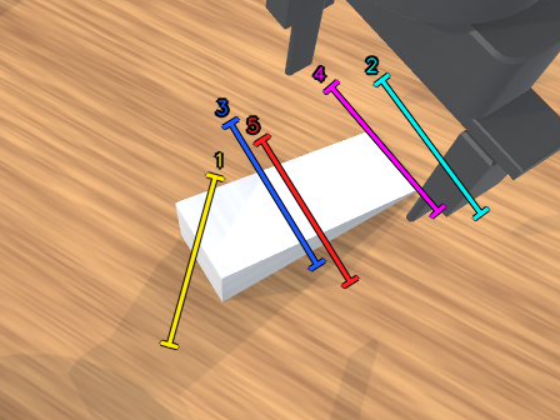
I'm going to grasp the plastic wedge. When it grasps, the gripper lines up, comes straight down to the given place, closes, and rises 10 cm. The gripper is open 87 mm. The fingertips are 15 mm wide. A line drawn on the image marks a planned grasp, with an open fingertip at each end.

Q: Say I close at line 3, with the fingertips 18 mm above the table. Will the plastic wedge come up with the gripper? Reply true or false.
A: true
